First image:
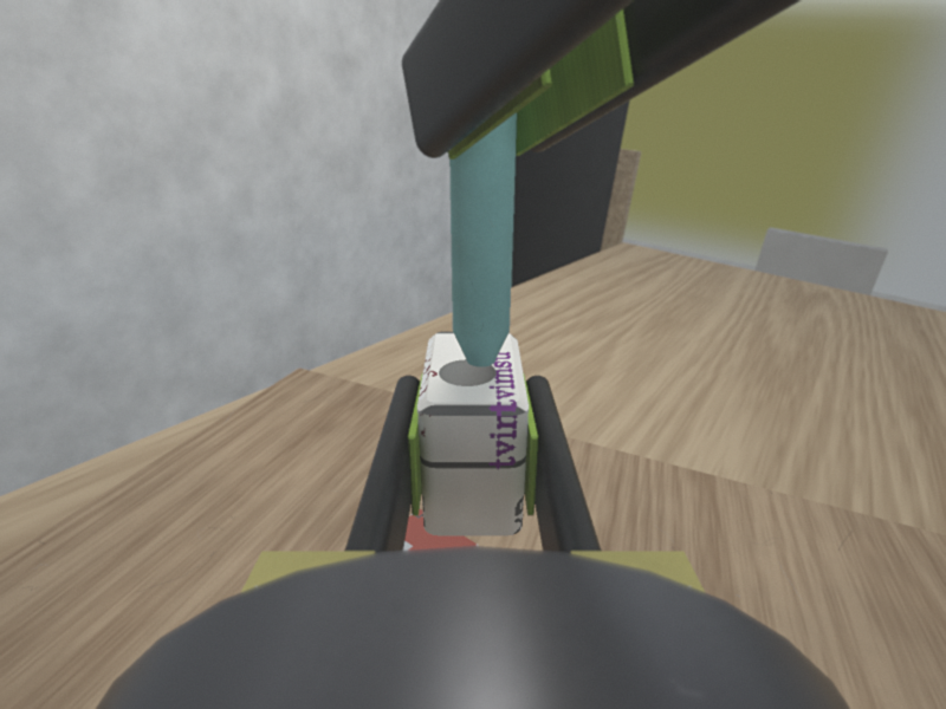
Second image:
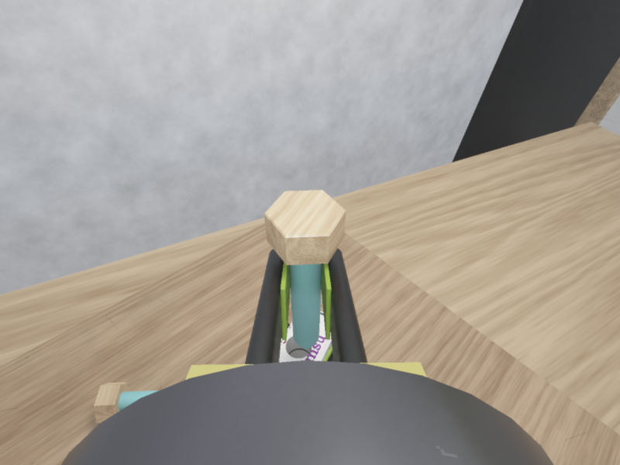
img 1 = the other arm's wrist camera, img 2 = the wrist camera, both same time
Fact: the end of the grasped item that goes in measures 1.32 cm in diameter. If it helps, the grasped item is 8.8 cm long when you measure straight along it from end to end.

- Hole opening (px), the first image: (467, 372)
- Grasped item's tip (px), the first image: (480, 360)
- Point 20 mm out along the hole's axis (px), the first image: (467, 291)
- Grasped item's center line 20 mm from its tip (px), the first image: (481, 279)
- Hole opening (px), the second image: (298, 346)
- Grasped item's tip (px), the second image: (306, 343)
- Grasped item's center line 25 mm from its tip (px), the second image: (306, 315)
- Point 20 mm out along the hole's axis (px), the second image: (297, 324)
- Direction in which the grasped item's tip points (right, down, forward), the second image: [0.00, 0.73, 0.68]
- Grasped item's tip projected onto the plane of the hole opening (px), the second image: (306, 345)
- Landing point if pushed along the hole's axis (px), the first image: (480, 367)

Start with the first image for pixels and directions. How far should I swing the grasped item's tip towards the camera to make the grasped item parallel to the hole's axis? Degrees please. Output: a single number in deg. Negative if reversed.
0

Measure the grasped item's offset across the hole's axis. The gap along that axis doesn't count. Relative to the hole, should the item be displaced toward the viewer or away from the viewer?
Toward the viewer

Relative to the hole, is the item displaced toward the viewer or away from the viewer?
Away from the viewer

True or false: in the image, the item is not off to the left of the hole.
True

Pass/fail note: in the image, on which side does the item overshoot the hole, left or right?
Right
